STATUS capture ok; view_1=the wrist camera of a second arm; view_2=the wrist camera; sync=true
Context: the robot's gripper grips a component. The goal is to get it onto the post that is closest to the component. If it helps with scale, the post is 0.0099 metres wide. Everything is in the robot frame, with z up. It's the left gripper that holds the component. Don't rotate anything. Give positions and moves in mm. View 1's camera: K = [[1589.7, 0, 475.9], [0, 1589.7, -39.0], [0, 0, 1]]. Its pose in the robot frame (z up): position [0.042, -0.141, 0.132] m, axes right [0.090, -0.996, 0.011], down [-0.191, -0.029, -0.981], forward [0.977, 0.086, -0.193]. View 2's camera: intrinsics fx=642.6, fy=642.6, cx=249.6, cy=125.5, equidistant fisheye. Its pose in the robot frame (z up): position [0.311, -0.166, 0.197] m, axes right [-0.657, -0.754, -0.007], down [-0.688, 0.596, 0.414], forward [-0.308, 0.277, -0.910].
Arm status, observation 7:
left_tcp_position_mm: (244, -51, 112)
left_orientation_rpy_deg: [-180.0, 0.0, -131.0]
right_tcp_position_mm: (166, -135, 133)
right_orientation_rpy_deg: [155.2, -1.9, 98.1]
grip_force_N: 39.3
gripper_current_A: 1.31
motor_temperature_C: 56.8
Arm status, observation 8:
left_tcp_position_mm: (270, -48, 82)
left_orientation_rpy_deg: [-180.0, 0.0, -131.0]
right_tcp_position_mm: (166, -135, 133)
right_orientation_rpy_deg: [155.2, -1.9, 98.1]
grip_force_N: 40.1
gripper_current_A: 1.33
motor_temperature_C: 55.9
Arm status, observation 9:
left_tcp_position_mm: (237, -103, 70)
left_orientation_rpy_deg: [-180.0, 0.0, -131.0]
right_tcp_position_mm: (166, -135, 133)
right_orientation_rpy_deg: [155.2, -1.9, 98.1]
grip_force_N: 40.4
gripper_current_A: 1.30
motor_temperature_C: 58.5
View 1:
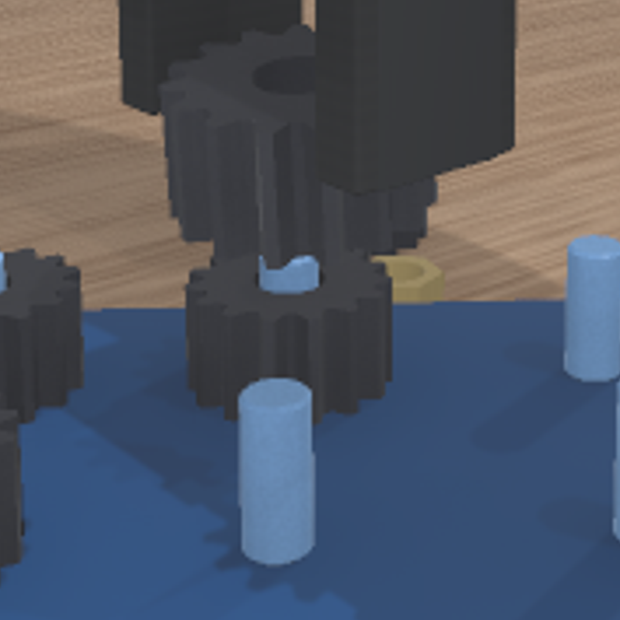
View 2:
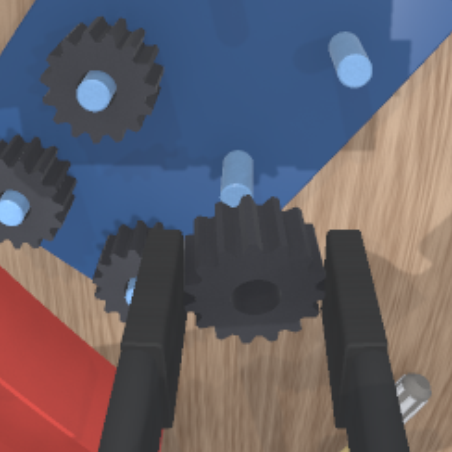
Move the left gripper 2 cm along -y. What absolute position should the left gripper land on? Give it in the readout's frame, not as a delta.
(237, -123, 70)

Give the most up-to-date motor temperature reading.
58.5 C

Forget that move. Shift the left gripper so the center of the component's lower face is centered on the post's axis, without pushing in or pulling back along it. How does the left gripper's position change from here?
(1, 5, 0)
